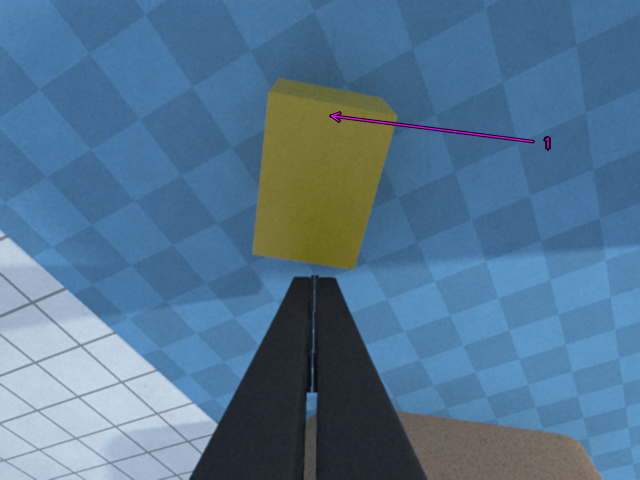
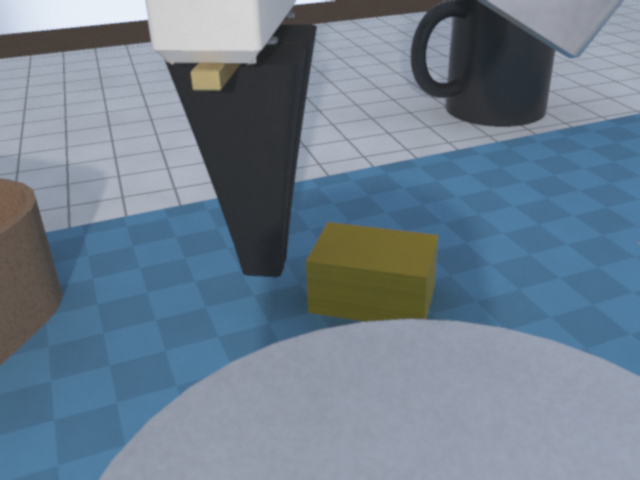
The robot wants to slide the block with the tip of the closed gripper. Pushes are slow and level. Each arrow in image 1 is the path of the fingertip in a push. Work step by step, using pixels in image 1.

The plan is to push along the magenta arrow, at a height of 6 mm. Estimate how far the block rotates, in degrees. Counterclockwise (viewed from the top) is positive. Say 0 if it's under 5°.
Center of mass: (317, 176)
Path: (533, 141) to (331, 115)
Looking along the push, its line passes 17 mm right of the center of mass.
Pushing on the right turns it counterclockwise.
Answer: 41
